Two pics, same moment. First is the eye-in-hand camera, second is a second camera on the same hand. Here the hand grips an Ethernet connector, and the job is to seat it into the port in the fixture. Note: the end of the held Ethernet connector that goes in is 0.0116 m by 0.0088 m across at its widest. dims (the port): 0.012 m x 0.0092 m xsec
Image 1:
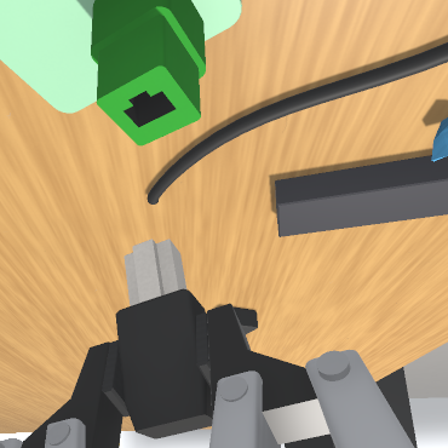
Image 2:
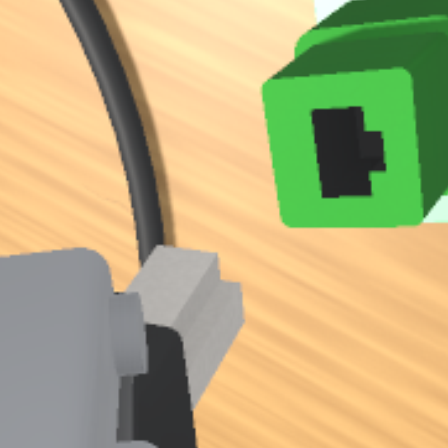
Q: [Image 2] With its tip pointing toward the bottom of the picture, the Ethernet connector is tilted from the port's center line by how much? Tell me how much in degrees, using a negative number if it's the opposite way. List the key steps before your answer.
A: Tip at (194, 293)
10 mm back along its center line: (155, 353)
If it were straight, that would be at (148, 338)
The difference has a component of 13.1 px toward the bottom of the picture
At about 8.5 px/mm, that's 13.1 / 8.5 = 1.5 mm
Its back end leans asin(1.5 / 10) = 9° that way, so its tip points toward the top of the picture
Final answer: -9
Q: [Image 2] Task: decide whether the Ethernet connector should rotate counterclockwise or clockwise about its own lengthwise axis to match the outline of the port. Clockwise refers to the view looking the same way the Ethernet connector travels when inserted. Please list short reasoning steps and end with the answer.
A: Across its tip, its midline runs from (155, 287) to (233, 299)
Matched to the port, that would run from (157, 293) to (232, 293)
So it's rolled about 9° clockwise
Final answer: Counterclockwise
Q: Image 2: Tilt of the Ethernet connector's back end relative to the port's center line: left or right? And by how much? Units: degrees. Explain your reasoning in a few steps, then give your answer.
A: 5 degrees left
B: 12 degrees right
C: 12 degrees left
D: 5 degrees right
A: Tip at (194, 293)
10 mm back along its center line: (155, 353)
If it were straight, that would be at (148, 338)
The difference has a component of 7.5 px right
At about 9.36 px/mm, that's 7.5 / 9.36 = 0.8 mm
Its back end leans asin(0.8 / 10) = 5° that way, so its tip points left
Final answer: D
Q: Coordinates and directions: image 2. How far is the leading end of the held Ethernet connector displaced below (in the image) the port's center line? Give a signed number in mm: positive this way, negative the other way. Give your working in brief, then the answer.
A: Tip at (194, 293), port at (341, 153)
Gap along the axis ≈ 41.2 mm
Pushed straight in, it lands at (336, 154)
Its miss has a component of 1.7 px toward the bottom of the picture
Scale that way ≈ 7.33 px/mm
Offset = 1.7 / 7.33 = 0.2 mm
Final answer: 0.2
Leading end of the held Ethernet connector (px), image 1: (152, 253)
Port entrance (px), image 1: (149, 110)
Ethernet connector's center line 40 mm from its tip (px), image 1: (177, 420)
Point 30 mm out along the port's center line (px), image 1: (150, 210)
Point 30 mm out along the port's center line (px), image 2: (245, 249)
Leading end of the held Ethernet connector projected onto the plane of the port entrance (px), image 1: (151, 111)
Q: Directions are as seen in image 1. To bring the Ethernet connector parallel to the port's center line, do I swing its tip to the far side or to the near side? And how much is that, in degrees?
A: Near side, 7 degrees
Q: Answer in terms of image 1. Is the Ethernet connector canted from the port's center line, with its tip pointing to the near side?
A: No
